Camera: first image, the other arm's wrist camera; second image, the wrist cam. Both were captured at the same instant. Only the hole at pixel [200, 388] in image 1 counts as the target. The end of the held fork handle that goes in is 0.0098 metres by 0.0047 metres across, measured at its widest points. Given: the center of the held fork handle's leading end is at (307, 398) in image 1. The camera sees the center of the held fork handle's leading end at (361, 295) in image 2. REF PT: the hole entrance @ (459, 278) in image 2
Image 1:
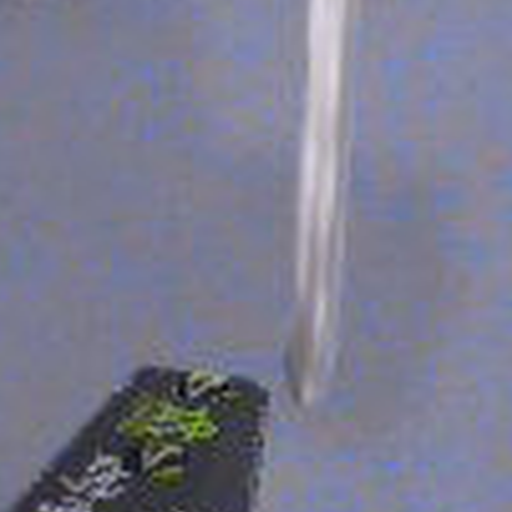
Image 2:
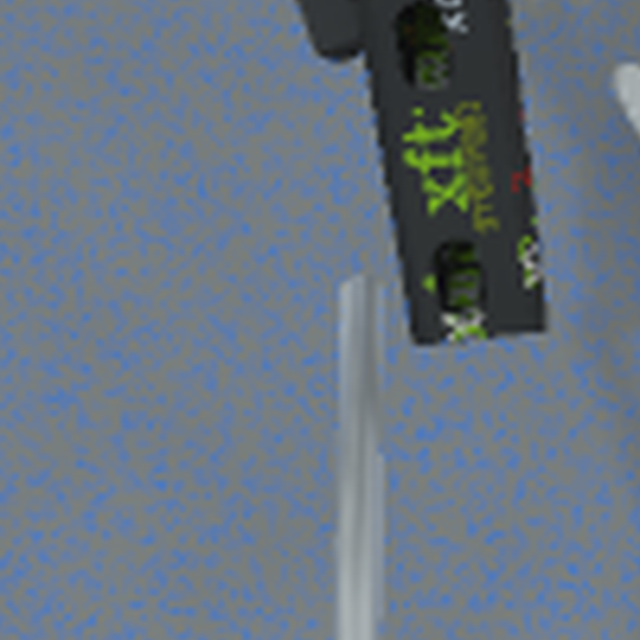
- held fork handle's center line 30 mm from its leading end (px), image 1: (326, 135)
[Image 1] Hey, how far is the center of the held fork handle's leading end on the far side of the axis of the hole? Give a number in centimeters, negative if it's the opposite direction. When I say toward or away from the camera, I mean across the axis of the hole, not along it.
0.0
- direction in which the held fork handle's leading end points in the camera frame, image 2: [-0.01, -0.46, 0.89]
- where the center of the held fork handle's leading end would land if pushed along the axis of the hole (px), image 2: (361, 294)
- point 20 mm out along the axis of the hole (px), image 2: (460, 366)
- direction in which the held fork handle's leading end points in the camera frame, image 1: [-0.05, 1.00, 0.06]
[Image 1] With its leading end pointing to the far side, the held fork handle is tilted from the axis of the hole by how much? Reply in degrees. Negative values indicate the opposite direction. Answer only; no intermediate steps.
1
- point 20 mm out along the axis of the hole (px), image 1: (218, 216)
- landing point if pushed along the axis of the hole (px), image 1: (307, 400)
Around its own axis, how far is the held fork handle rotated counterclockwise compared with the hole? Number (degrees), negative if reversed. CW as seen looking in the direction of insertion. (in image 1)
-10
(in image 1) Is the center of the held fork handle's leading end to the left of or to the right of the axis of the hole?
right
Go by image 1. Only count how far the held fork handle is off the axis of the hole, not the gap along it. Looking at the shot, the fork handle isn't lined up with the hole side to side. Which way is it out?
Right
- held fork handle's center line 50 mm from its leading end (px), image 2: (358, 538)
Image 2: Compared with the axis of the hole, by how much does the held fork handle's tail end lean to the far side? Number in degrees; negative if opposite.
-1
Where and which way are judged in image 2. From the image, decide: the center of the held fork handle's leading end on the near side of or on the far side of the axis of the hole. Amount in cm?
far side, 0.3 cm
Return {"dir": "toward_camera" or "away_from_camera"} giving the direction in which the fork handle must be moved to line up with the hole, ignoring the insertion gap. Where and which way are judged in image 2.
{"dir": "toward_camera"}
